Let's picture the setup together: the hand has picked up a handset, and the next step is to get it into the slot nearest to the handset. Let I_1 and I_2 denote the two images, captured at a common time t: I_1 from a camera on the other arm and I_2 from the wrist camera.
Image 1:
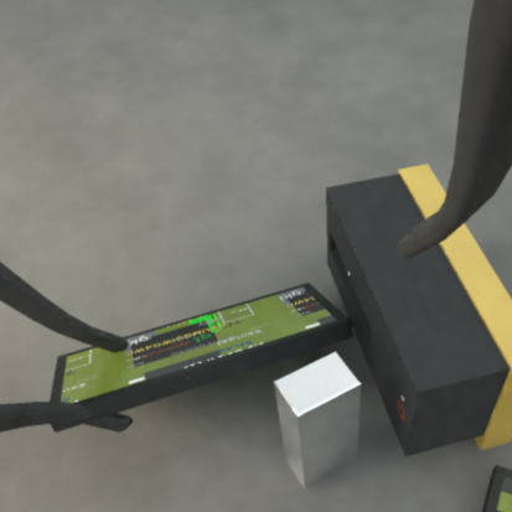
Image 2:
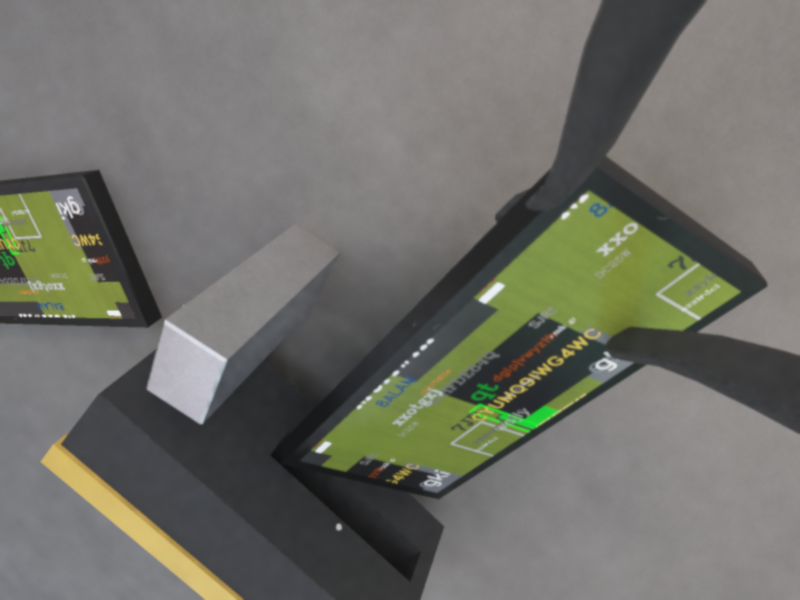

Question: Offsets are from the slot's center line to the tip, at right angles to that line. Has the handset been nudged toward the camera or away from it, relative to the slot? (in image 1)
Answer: Away from it
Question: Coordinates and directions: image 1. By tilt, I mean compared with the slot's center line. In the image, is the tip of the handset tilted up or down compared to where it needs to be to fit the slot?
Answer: up
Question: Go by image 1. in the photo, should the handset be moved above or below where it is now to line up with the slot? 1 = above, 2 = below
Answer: 1
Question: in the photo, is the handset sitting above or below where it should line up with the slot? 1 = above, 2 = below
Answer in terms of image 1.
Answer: 2
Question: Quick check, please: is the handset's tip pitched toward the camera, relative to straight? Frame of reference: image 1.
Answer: No
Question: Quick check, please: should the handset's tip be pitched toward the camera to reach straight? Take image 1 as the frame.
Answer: Yes
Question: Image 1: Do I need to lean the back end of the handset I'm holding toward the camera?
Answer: No.
